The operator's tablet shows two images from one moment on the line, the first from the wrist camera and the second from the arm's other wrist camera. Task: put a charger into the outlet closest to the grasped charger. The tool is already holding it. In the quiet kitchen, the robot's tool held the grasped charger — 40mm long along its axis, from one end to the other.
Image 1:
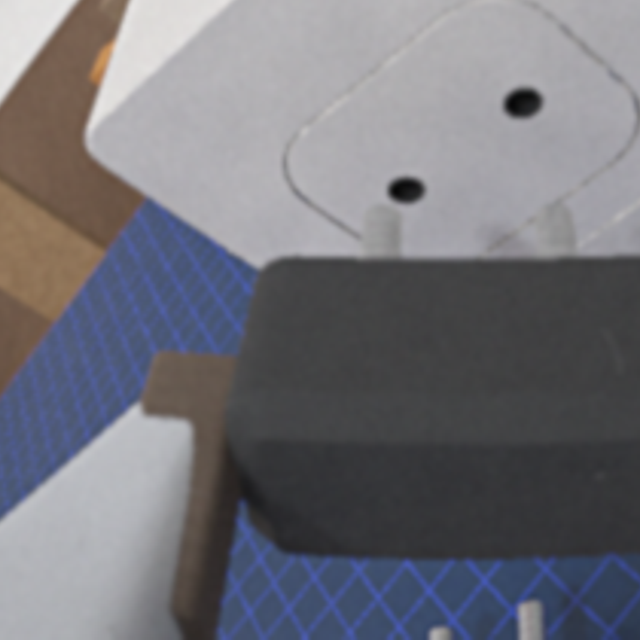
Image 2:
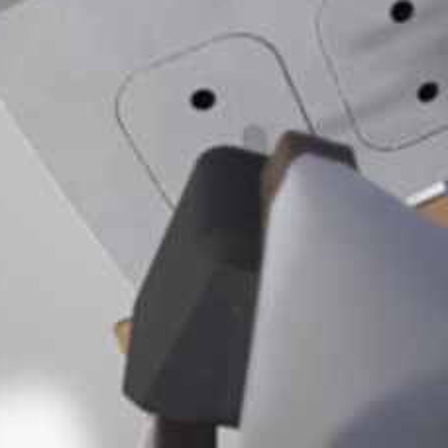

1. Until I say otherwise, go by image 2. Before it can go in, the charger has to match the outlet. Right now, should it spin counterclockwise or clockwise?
counterclockwise
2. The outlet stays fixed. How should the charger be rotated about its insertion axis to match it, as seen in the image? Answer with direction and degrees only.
counterclockwise 43 degrees
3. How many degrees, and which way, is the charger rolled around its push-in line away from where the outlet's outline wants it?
43° clockwise.
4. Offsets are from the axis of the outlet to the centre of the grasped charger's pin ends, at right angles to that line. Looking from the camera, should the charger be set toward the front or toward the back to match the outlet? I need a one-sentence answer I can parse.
It should be set toward the front.
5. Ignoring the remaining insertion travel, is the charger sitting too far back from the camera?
Yes.
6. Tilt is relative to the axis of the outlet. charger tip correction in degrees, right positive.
-7
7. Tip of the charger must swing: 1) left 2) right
1
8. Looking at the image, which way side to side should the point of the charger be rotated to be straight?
Left
